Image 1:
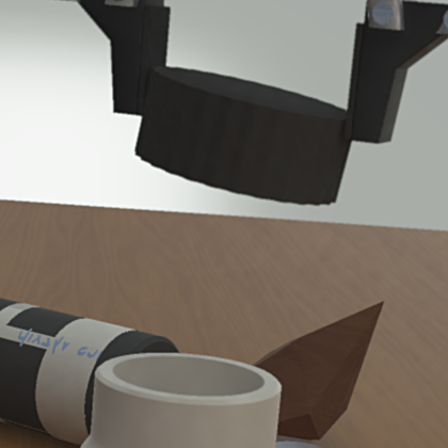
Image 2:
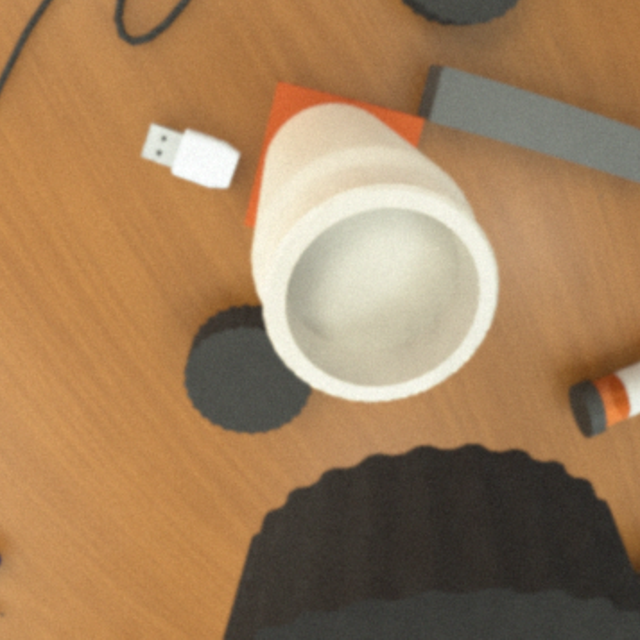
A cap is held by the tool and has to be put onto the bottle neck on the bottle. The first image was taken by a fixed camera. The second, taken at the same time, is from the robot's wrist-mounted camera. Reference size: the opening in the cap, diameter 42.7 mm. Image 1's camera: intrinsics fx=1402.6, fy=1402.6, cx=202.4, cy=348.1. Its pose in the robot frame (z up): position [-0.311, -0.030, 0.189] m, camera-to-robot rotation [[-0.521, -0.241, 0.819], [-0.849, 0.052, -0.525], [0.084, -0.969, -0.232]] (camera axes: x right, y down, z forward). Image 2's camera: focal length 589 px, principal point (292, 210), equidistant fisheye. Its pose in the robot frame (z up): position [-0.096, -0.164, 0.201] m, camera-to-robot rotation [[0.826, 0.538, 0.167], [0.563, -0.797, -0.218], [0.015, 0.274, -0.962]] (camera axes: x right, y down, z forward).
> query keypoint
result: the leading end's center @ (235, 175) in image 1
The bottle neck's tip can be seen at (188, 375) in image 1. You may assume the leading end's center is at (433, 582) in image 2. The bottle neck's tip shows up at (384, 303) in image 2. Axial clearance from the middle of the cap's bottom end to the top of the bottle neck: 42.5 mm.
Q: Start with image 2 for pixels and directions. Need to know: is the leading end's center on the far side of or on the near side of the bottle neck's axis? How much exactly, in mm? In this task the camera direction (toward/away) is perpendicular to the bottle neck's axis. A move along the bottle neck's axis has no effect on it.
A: Far side, 19.3 mm
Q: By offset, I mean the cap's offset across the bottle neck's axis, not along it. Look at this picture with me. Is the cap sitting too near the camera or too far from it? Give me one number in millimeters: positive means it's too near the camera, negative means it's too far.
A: -19.3 mm
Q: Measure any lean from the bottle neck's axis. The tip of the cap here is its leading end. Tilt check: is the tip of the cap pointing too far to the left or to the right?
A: right
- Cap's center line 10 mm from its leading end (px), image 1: (246, 131)
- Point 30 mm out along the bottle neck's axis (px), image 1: (200, 240)
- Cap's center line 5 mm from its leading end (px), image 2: (434, 613)
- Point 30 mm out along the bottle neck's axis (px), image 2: (422, 404)
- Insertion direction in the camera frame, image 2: [-0.02, -0.27, 0.96]
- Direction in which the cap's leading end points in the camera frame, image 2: [0.14, -0.28, 0.95]
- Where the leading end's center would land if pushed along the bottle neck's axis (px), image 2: (384, 400)
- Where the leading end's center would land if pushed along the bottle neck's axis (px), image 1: (219, 357)
